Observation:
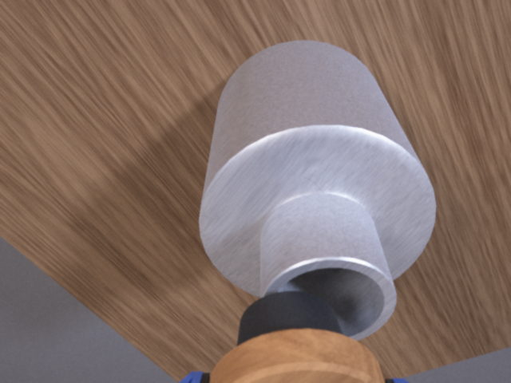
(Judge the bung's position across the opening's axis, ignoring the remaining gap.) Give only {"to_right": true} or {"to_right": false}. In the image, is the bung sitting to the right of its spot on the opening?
{"to_right": false}
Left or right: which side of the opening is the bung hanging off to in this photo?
left
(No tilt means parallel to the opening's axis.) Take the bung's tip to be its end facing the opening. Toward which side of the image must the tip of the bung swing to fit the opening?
Right
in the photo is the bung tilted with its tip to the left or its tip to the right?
left
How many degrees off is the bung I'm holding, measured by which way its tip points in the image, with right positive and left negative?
-3°
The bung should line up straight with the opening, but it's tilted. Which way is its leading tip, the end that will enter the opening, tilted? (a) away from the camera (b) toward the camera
a
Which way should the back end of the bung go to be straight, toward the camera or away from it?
Away from the camera, by 2°.
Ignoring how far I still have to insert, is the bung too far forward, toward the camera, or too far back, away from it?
It's too far back.
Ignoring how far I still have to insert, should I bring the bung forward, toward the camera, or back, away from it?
I should bring it forward.
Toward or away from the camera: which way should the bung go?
Toward the camera
